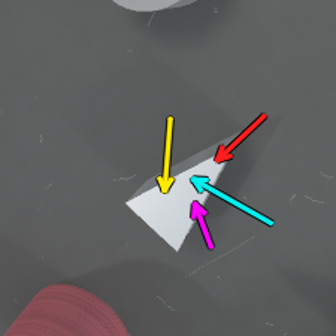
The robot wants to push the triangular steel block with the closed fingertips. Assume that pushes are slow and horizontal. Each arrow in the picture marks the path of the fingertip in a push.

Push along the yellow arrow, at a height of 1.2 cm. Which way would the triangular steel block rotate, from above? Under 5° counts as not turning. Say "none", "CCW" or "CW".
CCW
